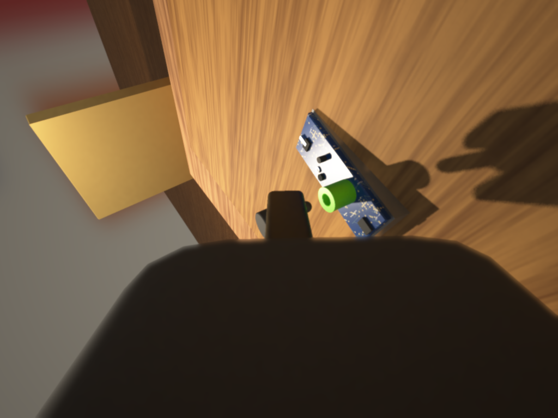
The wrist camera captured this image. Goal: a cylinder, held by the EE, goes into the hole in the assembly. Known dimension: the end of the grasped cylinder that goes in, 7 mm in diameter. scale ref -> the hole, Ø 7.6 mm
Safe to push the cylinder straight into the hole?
No. Move the cylinder 0.9 mm toward the bottom of the picture. Then slide it straight in.

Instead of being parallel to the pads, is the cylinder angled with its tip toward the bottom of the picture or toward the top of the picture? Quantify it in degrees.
up, 10 degrees

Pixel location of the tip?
x=310, y=204

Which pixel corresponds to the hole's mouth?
x=326, y=200

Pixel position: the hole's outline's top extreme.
x=323, y=194

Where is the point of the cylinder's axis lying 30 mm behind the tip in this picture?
x=266, y=225

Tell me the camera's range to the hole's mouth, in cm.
17.7 cm

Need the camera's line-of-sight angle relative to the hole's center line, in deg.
59 degrees

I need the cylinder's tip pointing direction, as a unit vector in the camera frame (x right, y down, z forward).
[0.85, -0.38, 0.36]

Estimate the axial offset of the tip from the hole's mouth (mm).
10.8 mm

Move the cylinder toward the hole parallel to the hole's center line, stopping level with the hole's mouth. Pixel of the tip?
x=325, y=198
